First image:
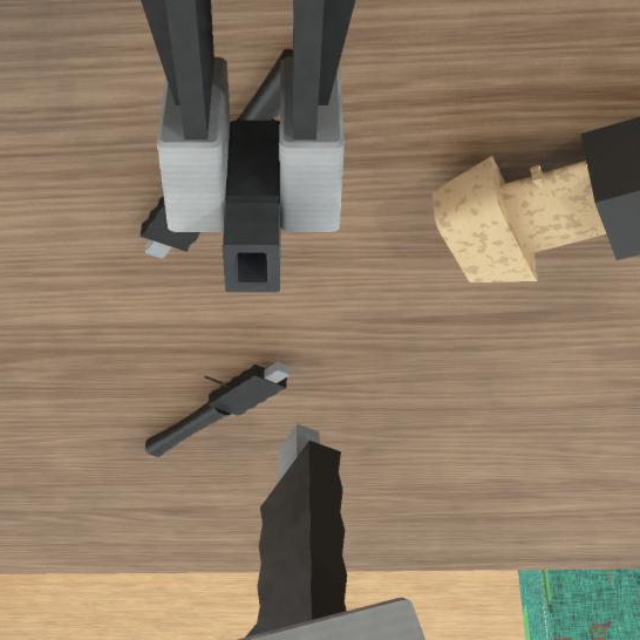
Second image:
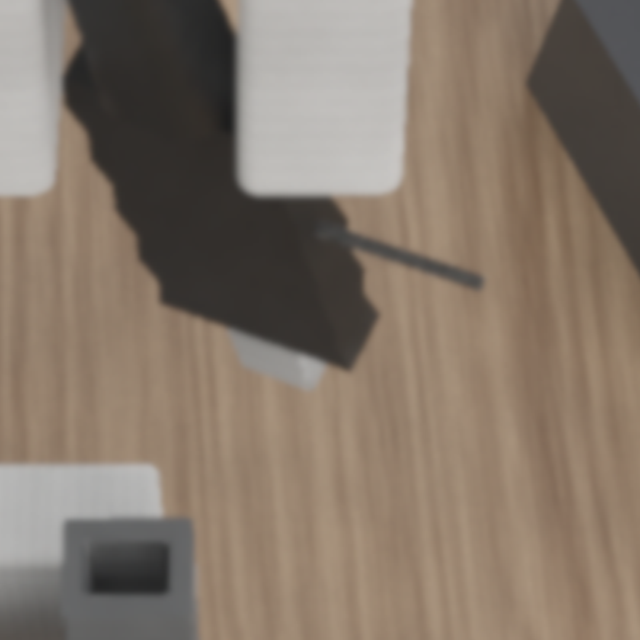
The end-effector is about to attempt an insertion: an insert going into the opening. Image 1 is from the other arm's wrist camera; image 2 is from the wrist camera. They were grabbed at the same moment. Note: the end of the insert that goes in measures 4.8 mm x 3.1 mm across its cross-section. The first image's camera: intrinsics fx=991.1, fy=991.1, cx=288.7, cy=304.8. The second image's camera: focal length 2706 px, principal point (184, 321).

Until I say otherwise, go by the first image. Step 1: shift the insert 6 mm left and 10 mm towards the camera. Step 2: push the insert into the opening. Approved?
No. Tilt the insert's rear end 11° away from the camera, pivoting on its tip. Turn it 27° counterclockwise, as seen from its rear end. Then make that move, and guide it straight in.
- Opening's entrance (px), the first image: (251, 269)
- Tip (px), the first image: (299, 439)
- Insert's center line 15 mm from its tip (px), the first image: (299, 541)
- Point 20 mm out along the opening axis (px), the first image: (247, 402)
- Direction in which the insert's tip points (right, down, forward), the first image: [0.01, -0.61, 0.79]
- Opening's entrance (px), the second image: (127, 566)
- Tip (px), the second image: (288, 358)
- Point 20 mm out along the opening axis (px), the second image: (113, 433)
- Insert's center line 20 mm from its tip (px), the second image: (220, 192)
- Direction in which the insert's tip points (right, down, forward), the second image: [0.21, 0.45, 0.87]
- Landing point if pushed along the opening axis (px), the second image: (285, 484)
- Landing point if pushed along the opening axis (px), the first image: (298, 322)
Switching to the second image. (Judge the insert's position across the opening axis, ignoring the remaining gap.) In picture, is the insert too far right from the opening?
Yes
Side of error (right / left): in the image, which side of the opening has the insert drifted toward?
Right
